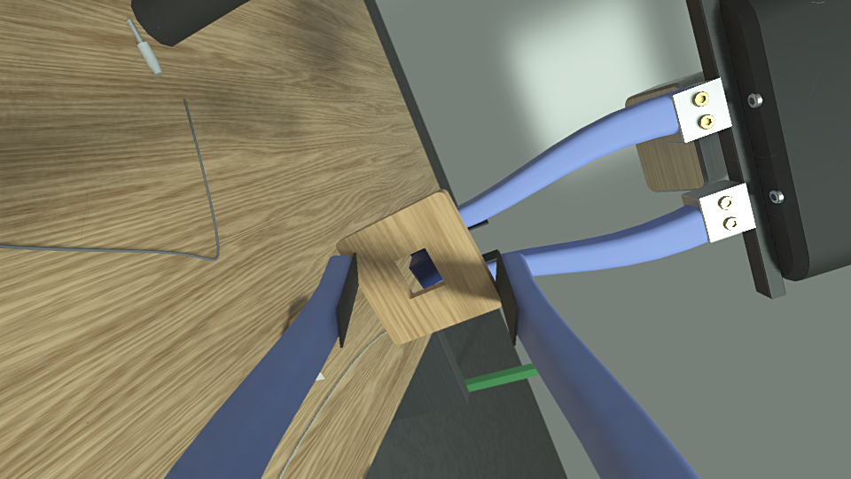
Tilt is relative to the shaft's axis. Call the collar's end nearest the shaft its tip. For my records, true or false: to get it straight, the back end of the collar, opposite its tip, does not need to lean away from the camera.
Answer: True

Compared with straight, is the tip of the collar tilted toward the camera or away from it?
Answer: The tip is tilted 9.1° toward the camera.

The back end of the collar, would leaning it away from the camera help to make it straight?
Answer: No

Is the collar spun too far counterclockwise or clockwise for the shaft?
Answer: Clockwise

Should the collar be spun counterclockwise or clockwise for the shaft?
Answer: Counterclockwise

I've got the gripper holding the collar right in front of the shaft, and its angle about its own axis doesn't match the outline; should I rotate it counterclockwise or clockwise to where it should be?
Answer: Rotate it 5.9° counterclockwise.

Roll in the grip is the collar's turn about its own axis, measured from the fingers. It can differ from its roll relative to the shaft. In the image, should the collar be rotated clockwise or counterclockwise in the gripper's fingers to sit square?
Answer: clockwise

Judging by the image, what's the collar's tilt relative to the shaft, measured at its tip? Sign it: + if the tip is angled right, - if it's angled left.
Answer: 8.6°

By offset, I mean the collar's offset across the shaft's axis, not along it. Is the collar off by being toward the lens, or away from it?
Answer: Toward the lens, 6 mm.

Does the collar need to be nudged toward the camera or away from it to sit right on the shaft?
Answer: Away from it

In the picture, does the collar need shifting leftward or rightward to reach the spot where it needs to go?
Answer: It needs shifting rightward.

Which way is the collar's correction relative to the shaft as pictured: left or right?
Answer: Right

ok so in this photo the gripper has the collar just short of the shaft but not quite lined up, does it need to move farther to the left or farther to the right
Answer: farther to the right
